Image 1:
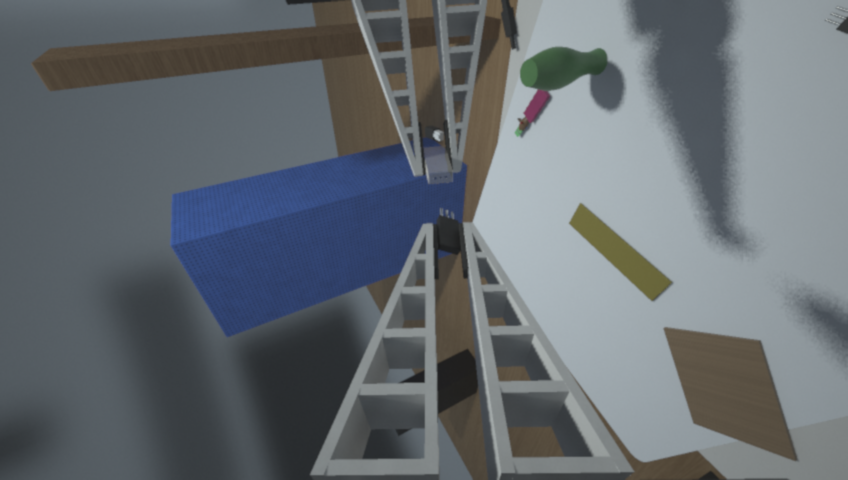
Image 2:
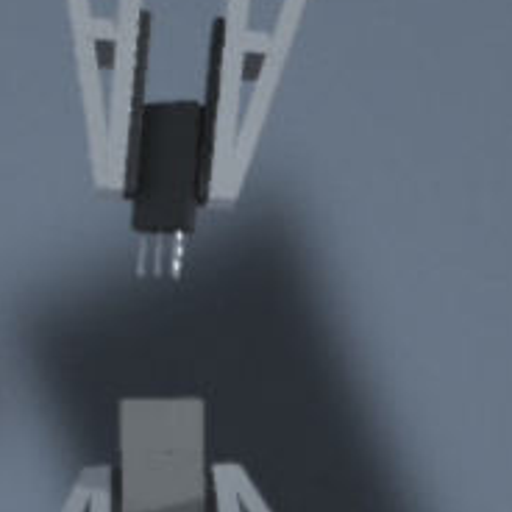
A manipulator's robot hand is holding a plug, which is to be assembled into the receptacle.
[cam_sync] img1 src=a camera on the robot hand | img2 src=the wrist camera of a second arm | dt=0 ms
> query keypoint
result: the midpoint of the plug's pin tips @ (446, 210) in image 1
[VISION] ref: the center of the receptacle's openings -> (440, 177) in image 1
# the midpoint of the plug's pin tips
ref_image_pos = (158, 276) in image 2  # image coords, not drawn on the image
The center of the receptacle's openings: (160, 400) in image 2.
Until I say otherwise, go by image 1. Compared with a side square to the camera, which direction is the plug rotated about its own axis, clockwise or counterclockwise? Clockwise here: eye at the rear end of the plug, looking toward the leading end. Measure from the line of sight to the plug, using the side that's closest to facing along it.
Clockwise
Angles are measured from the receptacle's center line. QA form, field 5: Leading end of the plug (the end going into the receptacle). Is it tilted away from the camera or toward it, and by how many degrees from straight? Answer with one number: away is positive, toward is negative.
2°
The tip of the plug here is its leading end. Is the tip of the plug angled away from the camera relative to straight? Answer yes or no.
yes
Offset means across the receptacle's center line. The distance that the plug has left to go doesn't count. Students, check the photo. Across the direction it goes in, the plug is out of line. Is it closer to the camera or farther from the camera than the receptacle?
Farther
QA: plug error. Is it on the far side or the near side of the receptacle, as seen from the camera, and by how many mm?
Far side, 4.9 mm
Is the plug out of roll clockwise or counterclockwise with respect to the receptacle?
Clockwise
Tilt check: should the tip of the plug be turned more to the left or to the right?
left
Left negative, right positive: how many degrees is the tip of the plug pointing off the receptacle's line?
6°
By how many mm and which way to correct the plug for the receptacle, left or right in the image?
1.1 mm right
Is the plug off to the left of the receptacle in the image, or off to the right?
It's off to the left.
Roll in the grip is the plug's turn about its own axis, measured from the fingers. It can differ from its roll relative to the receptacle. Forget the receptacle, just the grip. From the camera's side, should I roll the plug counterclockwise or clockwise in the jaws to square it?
counterclockwise
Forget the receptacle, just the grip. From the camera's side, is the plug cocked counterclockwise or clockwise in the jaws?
clockwise
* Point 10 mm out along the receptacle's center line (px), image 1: (443, 190)
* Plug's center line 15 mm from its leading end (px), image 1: (448, 233)
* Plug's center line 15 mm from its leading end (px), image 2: (167, 171)
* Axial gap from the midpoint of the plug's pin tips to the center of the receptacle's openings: 18.3 mm
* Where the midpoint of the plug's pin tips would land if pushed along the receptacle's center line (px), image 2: (160, 402)
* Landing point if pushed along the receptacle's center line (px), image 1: (440, 186)
